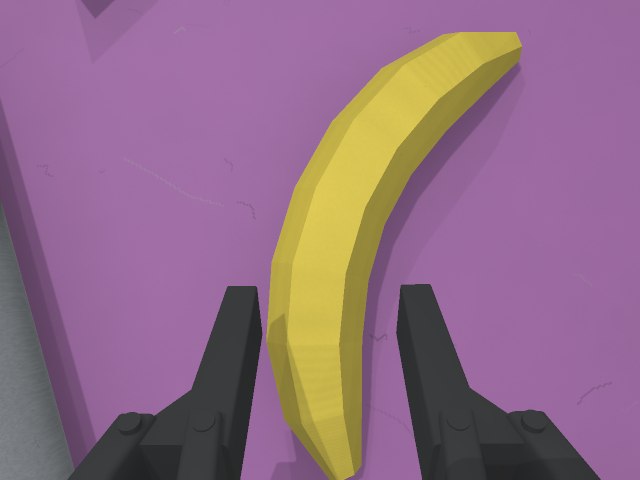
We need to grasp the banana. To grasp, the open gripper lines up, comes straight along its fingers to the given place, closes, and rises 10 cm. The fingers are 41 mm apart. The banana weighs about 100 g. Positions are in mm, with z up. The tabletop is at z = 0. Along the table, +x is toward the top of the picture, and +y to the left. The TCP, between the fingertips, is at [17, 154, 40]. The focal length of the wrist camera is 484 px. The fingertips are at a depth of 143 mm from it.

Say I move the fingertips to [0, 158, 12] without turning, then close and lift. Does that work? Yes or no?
Yes

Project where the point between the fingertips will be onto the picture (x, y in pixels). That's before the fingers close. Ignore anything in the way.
[315, 355]
